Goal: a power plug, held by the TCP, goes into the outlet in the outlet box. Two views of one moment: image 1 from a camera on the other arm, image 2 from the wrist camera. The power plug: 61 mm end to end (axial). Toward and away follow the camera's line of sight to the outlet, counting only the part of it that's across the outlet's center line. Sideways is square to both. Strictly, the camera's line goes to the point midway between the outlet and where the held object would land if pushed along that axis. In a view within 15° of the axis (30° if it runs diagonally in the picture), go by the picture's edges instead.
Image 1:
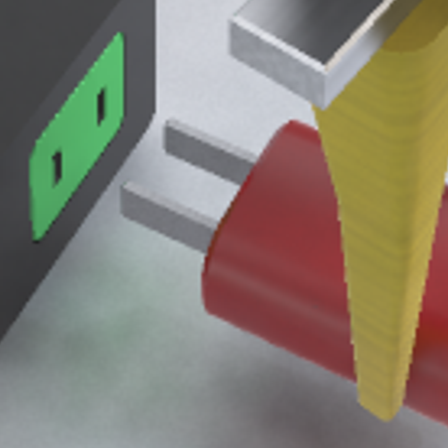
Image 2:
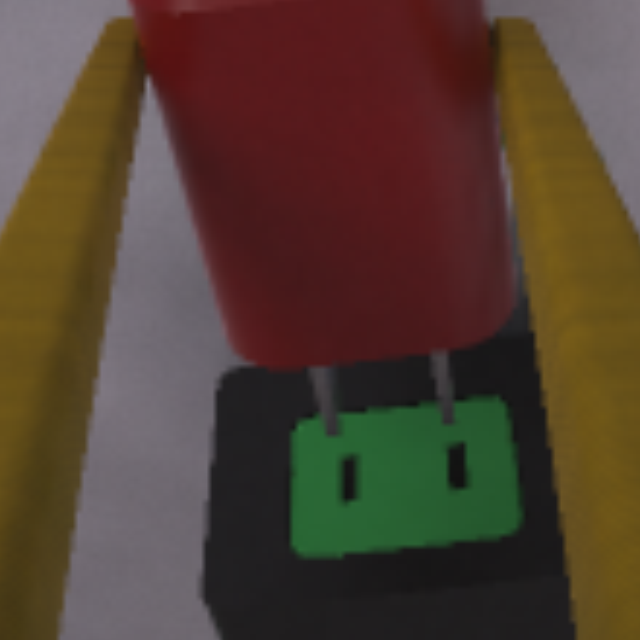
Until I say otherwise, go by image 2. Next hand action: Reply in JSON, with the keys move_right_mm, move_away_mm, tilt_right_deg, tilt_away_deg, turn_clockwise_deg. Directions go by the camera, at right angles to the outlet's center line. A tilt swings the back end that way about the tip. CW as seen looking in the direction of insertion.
{"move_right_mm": 0.1, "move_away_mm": -0.1, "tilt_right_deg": 0, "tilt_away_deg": 0, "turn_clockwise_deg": 0}
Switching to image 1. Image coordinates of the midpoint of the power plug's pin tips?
[144, 165]
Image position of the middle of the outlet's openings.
[79, 136]
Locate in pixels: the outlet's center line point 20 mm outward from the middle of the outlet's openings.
[197, 188]
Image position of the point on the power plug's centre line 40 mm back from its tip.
[394, 277]
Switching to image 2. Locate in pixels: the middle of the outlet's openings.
[403, 472]
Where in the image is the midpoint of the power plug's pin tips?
[390, 411]
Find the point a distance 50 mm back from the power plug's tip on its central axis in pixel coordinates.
[316, 36]
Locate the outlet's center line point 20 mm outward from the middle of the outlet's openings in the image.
[381, 358]
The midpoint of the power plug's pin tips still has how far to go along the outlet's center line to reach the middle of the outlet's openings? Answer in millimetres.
11.1 mm
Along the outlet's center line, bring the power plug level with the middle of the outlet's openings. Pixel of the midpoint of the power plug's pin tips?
[402, 472]
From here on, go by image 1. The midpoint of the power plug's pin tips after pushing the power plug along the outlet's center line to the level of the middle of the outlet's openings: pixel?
[80, 136]
